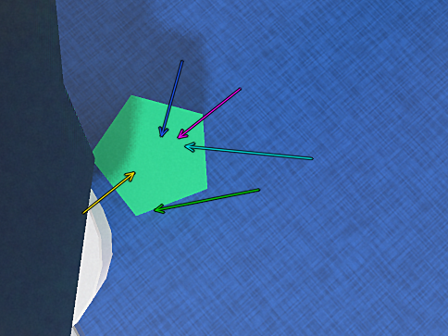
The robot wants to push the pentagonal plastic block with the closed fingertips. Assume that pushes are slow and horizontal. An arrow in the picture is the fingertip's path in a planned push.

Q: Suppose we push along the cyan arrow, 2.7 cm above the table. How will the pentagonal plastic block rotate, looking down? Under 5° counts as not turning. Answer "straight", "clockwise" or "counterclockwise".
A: counterclockwise

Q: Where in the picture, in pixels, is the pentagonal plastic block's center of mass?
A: [153, 160]

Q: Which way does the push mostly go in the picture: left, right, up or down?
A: left

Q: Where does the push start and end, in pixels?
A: From [311, 158] to [186, 146]
